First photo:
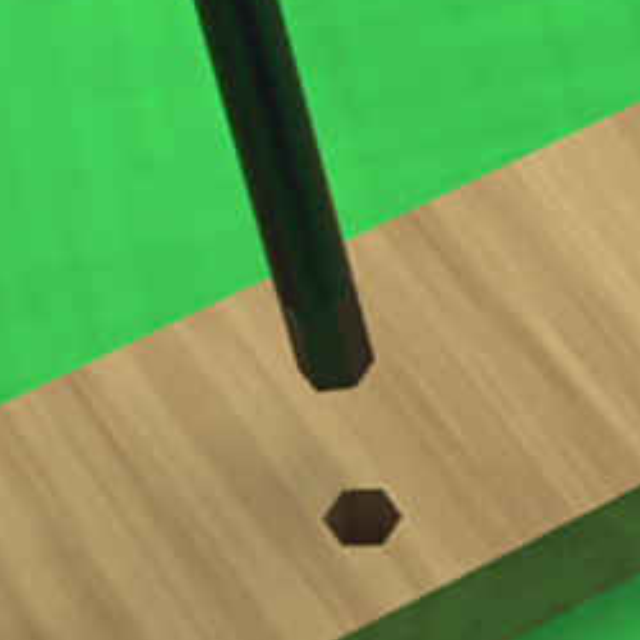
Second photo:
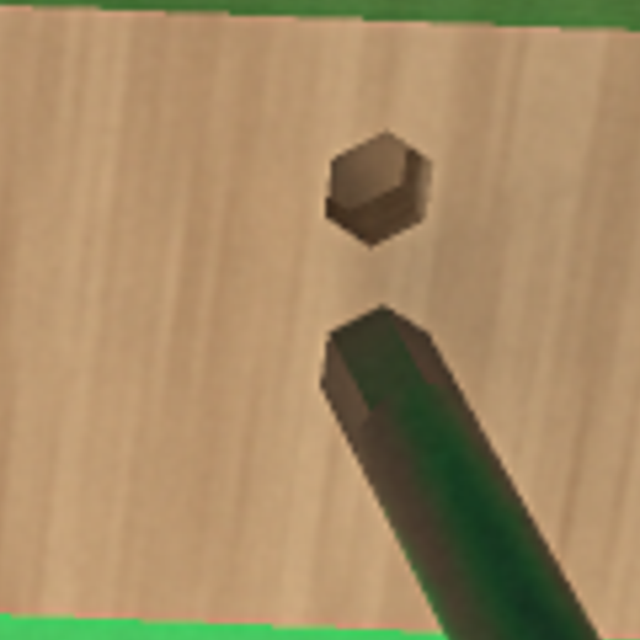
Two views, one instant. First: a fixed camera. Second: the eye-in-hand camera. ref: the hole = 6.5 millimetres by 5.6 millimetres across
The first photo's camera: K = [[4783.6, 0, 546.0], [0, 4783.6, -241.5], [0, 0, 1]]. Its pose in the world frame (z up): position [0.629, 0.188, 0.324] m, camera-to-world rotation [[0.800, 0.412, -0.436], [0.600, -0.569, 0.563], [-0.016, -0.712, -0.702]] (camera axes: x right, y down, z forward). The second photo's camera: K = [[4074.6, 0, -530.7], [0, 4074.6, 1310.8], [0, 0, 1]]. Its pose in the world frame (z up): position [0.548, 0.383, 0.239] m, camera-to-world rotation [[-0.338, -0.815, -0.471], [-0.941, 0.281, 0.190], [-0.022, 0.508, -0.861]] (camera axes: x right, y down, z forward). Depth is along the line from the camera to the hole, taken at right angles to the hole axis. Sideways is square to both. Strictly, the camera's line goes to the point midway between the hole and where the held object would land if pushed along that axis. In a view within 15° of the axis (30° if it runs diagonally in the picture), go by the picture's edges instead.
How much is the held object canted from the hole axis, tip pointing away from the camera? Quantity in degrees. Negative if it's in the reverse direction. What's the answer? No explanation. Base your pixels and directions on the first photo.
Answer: -5
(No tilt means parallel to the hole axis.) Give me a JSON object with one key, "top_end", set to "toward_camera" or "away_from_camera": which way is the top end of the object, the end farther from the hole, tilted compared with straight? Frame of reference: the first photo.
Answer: {"top_end": "away_from_camera"}
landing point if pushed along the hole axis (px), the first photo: [344, 460]
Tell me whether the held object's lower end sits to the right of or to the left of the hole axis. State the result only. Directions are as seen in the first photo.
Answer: left
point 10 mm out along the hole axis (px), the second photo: [410, 240]
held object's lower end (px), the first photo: [337, 368]
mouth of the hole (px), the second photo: [378, 189]
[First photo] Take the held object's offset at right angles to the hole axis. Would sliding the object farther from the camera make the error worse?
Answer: Yes
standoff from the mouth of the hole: 12.0 mm
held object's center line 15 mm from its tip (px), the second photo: [440, 484]
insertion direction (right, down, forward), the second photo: [0.02, -0.51, 0.86]
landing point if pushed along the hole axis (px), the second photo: [335, 290]
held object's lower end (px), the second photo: [372, 355]
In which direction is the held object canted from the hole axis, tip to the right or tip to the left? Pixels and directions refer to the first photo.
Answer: right
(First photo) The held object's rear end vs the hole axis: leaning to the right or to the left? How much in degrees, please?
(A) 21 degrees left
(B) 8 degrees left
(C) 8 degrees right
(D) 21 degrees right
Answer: B
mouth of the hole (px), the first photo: [362, 517]
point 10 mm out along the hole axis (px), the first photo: [357, 441]
